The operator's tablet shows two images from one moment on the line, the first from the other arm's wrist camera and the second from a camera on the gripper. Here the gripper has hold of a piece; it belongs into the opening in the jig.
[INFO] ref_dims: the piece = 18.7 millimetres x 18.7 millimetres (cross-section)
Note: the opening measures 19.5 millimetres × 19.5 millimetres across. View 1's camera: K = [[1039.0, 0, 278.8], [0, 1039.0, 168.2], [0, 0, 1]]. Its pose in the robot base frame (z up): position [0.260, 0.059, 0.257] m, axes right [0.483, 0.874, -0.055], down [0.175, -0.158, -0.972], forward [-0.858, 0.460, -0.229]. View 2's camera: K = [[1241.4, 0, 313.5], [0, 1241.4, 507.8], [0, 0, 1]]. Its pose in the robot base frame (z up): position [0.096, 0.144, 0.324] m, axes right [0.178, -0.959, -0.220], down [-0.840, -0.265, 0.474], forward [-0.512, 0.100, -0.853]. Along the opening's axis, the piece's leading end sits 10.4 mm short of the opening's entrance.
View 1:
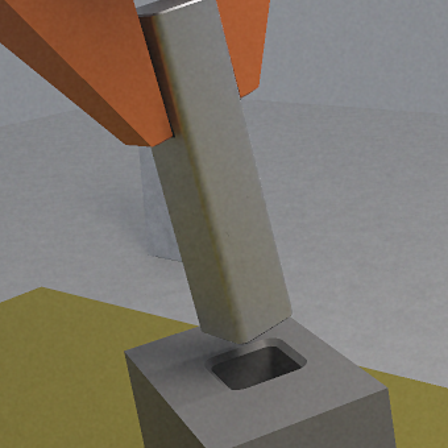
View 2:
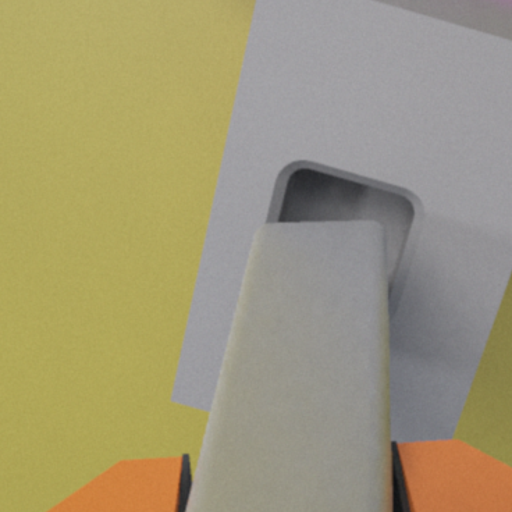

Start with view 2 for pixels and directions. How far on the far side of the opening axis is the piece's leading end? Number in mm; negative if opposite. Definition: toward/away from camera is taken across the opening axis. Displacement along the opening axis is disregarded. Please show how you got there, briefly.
View 2: tip at [322, 284], opening at [337, 247]
View 1: tip at [247, 322], opening at [254, 362]
Let g be the gap along the axis, d the offset away from view 2's camera, and s the offset to the right in view 2
s ≈ -0.6 mm
In view 2 it looks 5.6 mm out along the axis: 0.33 g + 0.94 d = 5.6
In view 1 it looks 10.4 mm out along the axis: 0.9 g + 0.42 d - 0.13 s = 10.4
Solving: g = 10.4 mm, d = 2.3 mm
So: 2.3

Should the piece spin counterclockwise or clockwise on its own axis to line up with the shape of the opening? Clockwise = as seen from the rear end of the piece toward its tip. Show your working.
Across its tip, its midline runs from [260, 285] to [384, 282]
Matched to the opening, that would run from [261, 268] to [381, 299]
So it's rolled about 17° counterclockwise
So: clockwise

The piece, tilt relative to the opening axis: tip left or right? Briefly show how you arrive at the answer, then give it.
Tip at [322, 284]
50 mm back along its center line: [305, 455]
If it were straight, that would be at [271, 445]
The difference has a component of 35.2 px right
At about 9.16 px/mm, that's 35.2 / 9.16 = 3.8 mm
Its rear end leans asin(3.8 / 50) = 4° that way, so its tip points left
So: left
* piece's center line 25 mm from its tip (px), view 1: [224, 235]
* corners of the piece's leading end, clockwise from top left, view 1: [200, 331], [250, 301], [294, 314], [243, 345]
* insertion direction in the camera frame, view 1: [0.15, 0.95, 0.27]
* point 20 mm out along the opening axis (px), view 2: [323, 294]
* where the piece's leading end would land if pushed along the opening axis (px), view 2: [329, 259]
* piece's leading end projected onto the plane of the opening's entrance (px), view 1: [253, 358]
